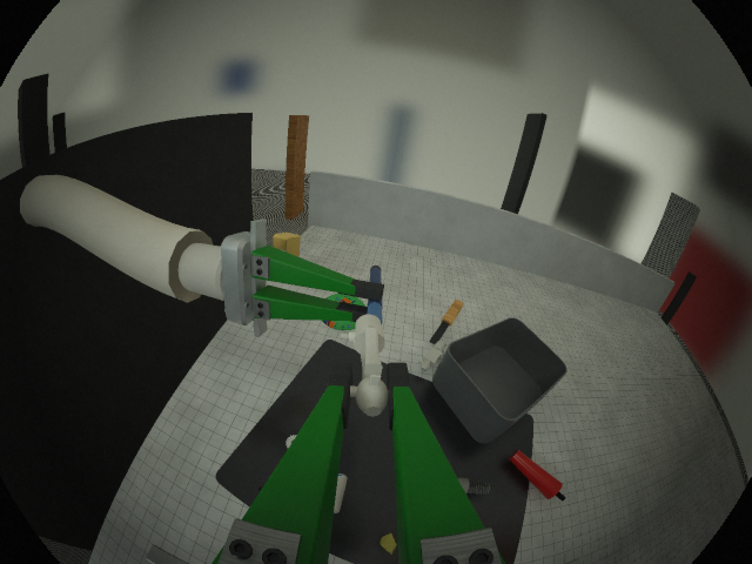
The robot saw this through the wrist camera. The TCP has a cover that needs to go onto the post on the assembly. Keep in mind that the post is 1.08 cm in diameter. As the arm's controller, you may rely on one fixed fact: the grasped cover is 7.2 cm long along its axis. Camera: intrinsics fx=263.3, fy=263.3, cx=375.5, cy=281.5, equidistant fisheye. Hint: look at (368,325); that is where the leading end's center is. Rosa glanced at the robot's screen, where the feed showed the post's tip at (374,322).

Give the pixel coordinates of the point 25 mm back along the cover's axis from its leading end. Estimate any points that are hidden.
(369,348)
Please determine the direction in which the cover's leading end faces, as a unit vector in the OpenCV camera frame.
[-0.05, -0.40, 0.91]
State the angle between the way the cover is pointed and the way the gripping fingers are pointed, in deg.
9
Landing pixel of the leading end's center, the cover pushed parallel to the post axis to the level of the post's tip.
(368,321)
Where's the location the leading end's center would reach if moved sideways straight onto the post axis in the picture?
(374,326)
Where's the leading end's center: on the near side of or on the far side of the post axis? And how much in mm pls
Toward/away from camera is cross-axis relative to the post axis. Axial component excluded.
0.9 mm to the near side
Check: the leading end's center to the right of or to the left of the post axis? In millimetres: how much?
4.0 mm left
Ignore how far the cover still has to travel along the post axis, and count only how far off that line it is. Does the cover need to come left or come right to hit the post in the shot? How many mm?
Right, 4.0 mm
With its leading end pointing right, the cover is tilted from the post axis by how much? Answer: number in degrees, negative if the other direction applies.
-4
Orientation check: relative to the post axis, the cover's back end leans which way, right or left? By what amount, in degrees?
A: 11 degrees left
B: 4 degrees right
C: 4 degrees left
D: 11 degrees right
B
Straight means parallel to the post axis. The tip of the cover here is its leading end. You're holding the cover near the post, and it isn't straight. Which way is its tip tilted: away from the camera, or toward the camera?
toward
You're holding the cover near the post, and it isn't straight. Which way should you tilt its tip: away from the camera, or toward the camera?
away
